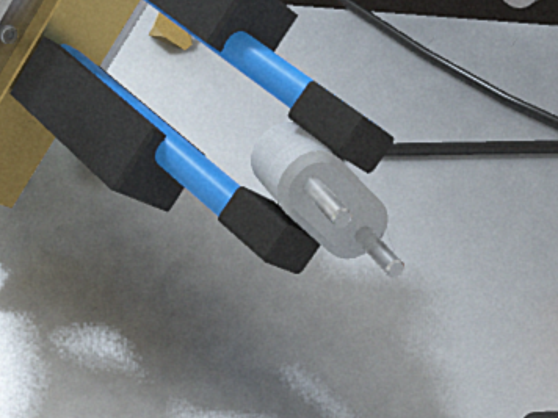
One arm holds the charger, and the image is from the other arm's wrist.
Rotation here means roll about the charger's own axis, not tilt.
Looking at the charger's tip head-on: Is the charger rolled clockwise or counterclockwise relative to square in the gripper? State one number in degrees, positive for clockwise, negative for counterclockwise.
10
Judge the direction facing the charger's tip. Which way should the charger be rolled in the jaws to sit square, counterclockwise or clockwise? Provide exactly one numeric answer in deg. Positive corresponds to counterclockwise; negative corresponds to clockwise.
10
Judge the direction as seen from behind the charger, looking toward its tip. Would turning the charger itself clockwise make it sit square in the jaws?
Yes
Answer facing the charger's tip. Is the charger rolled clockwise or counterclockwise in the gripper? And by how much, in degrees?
10° clockwise
